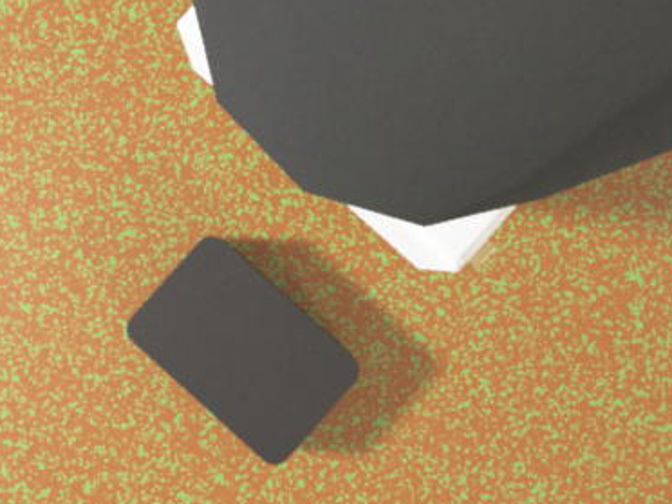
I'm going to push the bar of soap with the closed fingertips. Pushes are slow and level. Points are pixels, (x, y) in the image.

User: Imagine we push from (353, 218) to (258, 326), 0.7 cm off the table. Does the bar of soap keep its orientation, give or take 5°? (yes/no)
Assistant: yes
